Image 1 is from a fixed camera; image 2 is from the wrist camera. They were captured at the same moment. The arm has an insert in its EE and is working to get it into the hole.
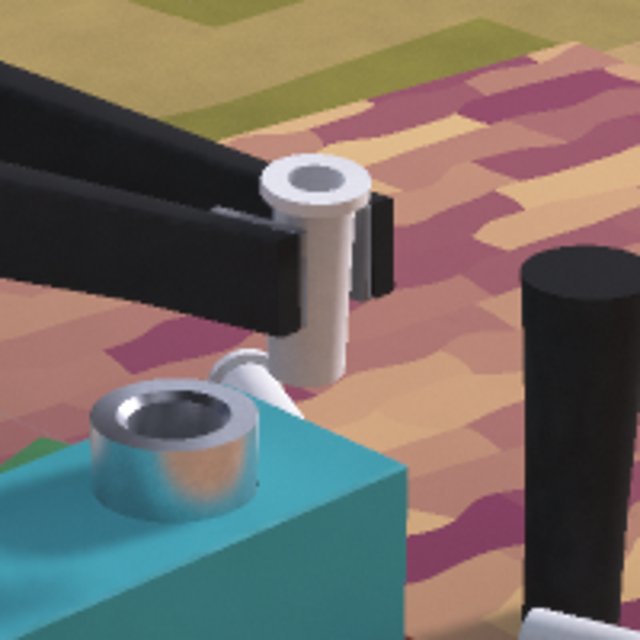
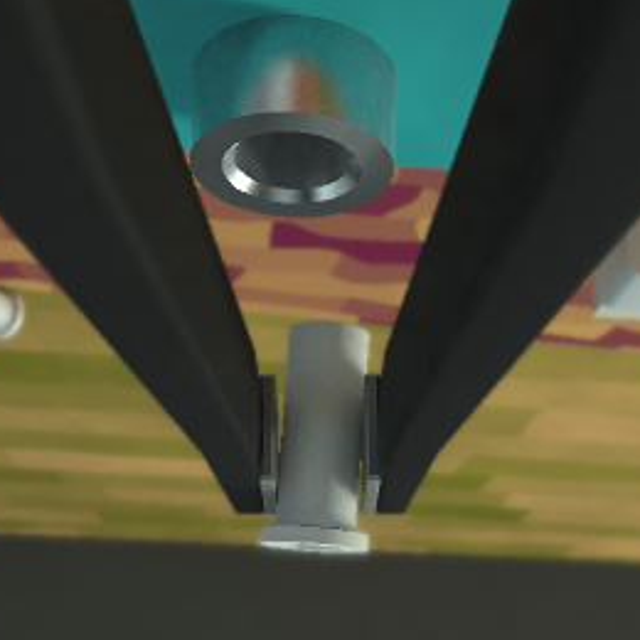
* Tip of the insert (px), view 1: (305, 367)
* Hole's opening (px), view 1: (174, 414)
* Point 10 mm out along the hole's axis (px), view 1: (173, 349)
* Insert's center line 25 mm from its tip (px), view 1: (314, 202)
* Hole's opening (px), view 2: (291, 169)
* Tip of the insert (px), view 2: (329, 332)
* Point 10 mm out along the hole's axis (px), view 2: (288, 252)
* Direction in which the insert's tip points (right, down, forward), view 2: [0.07, -1.00, 0.04]
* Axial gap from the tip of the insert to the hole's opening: 11.8 mm
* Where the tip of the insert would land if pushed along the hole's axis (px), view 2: (331, 248)
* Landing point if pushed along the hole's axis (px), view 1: (304, 446)
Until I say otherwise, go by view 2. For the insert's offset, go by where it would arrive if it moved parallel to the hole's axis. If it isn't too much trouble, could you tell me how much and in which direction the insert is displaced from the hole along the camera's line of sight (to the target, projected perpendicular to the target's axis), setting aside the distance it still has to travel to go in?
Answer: 20.0 mm away from the camera
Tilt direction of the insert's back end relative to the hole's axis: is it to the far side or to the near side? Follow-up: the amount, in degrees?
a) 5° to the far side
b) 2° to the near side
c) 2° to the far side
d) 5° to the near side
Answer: a
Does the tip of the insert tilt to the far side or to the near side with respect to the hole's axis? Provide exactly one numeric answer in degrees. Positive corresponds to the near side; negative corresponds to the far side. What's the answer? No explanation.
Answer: 5
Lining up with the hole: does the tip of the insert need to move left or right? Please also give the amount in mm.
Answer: Left, 5.3 mm
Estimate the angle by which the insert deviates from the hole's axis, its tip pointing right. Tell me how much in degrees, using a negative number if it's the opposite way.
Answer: 2
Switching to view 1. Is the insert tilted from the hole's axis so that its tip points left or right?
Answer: Left
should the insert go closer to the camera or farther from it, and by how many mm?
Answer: farther from the camera, 10.1 mm
